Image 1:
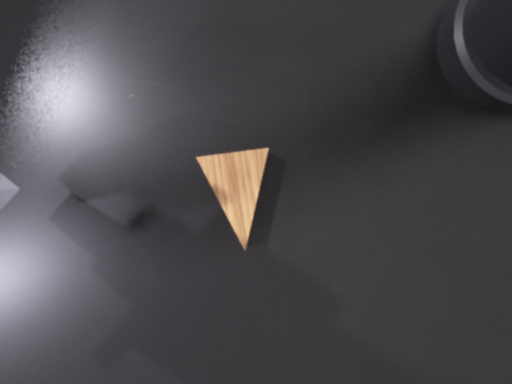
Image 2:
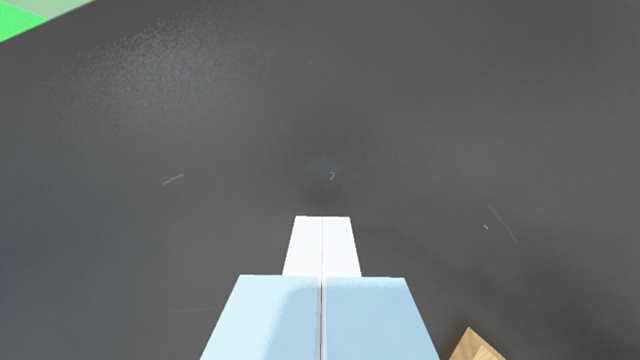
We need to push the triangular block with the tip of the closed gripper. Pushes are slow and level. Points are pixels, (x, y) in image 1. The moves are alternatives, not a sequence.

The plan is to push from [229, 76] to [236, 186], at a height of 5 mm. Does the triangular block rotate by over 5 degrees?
No.

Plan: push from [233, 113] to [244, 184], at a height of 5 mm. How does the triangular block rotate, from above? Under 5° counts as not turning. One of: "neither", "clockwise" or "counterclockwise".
clockwise

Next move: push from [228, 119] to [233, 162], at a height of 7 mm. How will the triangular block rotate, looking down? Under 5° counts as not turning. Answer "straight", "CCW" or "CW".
straight

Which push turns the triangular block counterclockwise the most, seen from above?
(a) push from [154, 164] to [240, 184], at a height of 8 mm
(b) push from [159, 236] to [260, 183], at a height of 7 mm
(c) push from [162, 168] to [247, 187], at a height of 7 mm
(b)
